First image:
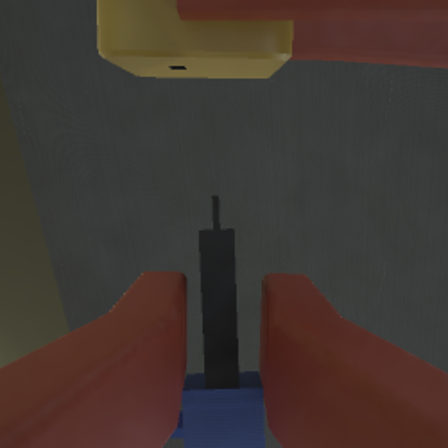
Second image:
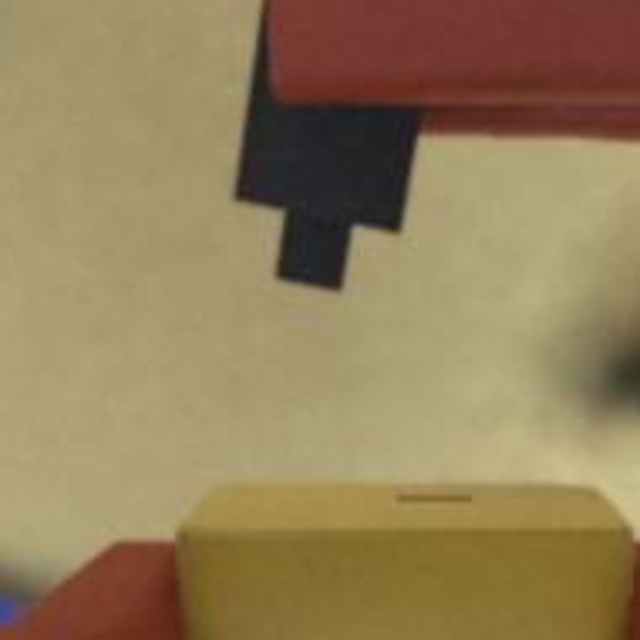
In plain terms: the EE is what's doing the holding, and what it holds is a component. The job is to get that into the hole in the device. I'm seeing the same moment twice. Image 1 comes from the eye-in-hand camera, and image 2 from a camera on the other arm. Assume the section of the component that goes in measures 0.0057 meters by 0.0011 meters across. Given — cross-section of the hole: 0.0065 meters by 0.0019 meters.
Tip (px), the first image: x=215, y=196
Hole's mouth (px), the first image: x=177, y=67
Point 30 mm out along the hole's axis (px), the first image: x=178, y=276
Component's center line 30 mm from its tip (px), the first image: x=222, y=375
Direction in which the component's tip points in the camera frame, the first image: [-0.04, -0.99, -0.11]
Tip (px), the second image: x=308, y=285
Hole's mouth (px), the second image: x=435, y=498
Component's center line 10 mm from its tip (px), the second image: x=328, y=161
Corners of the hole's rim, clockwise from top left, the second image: x=400, y=496, x=469, y=496, x=471, y=500, x=400, y=500
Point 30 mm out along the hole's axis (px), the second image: x=438, y=152
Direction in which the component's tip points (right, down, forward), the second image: [-0.19, 0.93, 0.31]
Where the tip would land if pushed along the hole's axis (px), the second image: x=312, y=509
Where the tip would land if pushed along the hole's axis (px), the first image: x=217, y=74
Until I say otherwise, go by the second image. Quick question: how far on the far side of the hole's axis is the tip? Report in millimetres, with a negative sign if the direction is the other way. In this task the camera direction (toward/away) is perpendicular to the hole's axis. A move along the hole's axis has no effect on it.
-5.2
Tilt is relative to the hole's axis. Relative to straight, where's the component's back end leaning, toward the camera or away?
It's leaning toward the camera.
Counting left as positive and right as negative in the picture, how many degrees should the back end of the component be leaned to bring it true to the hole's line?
10.8°
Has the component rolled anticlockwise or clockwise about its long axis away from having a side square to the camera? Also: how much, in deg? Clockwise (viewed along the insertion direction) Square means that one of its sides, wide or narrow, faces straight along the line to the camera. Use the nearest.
Clockwise, 3.8 degrees
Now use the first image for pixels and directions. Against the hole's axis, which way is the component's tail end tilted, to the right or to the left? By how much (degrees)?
Right, 2.7 degrees
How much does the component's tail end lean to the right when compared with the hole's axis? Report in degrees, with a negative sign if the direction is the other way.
2.7
